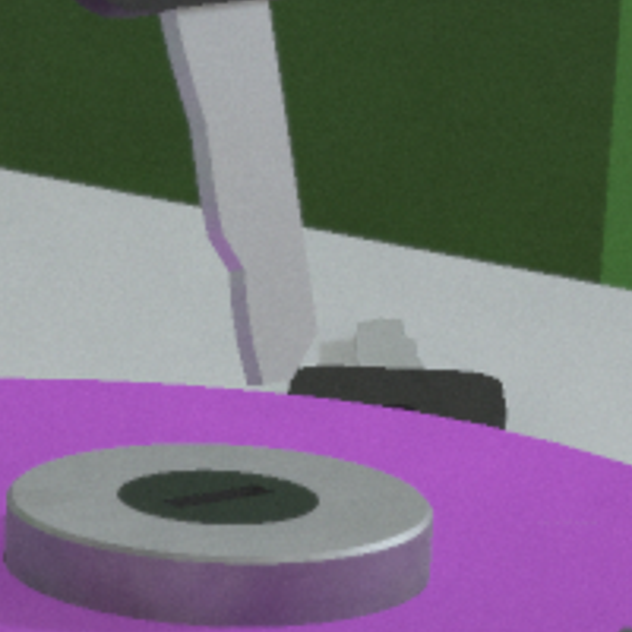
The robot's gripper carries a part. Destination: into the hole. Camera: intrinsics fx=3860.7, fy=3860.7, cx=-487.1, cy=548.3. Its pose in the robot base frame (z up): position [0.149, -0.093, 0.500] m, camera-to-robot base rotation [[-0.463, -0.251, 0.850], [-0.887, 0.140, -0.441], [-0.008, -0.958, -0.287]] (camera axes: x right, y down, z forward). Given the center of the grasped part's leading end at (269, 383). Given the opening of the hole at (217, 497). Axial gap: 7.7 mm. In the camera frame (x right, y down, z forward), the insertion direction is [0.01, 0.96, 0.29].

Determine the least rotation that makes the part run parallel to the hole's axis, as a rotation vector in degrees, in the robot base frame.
[1, -17, 0]
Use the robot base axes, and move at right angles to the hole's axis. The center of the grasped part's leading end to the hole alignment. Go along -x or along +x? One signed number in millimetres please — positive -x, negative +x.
0
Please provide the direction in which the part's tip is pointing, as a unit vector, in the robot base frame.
[-0.29, -0.02, -0.96]
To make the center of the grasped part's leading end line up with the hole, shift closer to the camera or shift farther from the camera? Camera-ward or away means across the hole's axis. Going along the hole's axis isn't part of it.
Closer
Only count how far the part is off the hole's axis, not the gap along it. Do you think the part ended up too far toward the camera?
No
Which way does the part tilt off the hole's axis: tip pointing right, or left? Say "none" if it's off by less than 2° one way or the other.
Right
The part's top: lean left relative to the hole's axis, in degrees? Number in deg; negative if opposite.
+11
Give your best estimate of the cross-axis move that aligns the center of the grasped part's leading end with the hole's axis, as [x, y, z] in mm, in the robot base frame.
[-0.4, 4.4, 0.0]
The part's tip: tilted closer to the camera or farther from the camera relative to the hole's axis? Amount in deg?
Closer, 13°
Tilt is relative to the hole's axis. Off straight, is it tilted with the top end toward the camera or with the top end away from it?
Top away
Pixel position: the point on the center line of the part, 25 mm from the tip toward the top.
(216, 31)
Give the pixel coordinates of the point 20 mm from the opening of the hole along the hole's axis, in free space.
(230, 218)
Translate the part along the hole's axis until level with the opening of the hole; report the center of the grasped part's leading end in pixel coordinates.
(264, 487)
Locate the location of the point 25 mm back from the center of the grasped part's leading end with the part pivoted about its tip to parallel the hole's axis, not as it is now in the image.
(287, 30)
